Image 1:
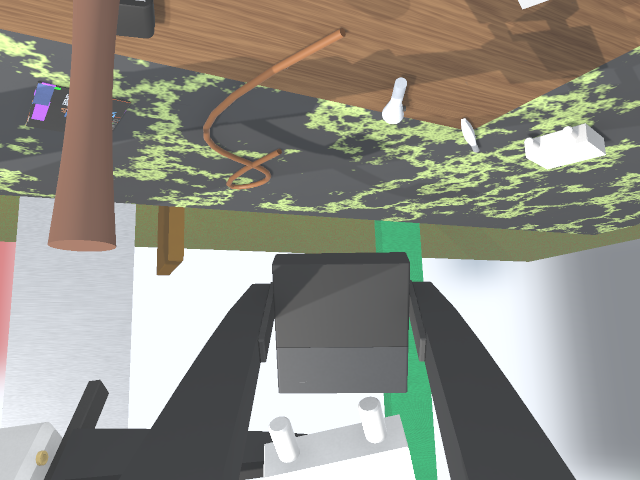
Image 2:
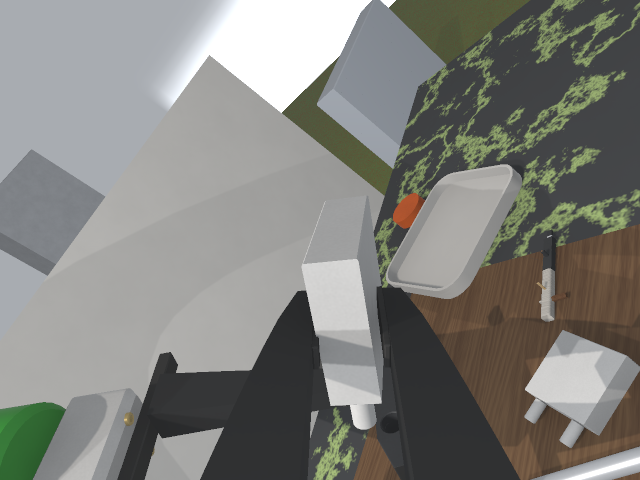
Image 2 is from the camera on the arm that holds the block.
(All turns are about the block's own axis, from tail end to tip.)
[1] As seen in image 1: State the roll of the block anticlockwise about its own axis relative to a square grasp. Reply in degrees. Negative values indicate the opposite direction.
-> 6.0
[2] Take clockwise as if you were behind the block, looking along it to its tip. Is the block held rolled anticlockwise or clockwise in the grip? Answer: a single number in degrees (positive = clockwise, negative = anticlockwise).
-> 6.0
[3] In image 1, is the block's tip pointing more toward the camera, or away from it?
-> Toward
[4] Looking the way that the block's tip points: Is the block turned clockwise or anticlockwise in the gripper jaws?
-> Clockwise
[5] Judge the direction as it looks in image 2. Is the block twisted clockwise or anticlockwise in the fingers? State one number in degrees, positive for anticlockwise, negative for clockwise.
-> -6.0
